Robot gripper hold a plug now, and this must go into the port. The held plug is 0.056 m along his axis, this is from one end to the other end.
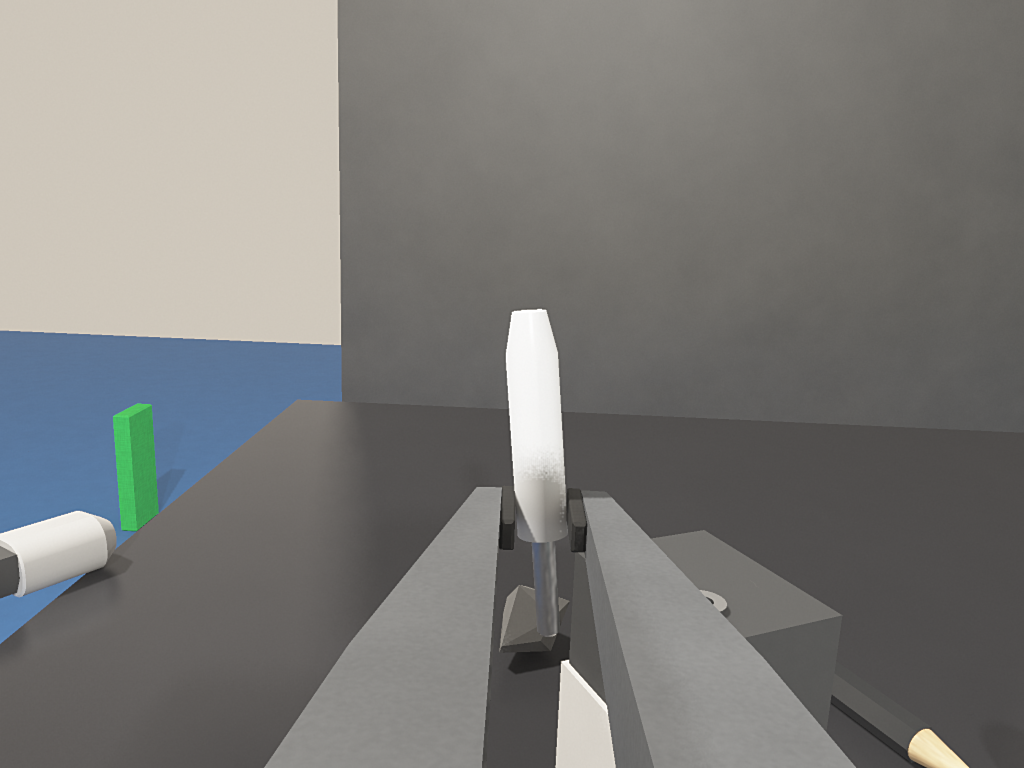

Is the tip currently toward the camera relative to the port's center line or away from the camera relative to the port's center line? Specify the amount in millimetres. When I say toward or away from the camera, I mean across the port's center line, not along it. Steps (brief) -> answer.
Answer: Tip at (548, 633), port at (702, 601)
Gap along the axis ≈ 0.3 mm
Pushed straight in, it lands at (548, 634)
Its miss has a component of 51.0 px toward the camera
Scale that way ≈ 2.69 px/mm
Offset = 51.0 / 2.69 = 19.0 mm
Answer: Toward, 19.0 mm
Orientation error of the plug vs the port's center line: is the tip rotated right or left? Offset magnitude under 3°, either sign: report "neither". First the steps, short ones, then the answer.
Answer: Tip at (548, 633)
50 mm back along its center line: (531, 346)
If it were straight, that would be at (562, 349)
The difference has a component of 33.6 px left
At about 6.15 px/mm, that's 33.6 / 6.15 = 5.5 mm
Its back end leans asin(5.5 / 50) = 6° that way, so its tip points right
Answer: Right
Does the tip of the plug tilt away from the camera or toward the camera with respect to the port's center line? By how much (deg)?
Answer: Toward, 3°
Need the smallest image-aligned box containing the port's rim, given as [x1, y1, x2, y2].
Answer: [690, 595, 713, 606]
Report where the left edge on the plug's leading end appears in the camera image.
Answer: (540, 633)
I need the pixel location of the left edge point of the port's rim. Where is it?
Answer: (690, 600)
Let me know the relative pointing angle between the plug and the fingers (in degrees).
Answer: 94°
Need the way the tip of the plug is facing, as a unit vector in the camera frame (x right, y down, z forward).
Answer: [0.06, 0.98, 0.16]
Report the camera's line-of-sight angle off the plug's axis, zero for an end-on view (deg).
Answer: 64°
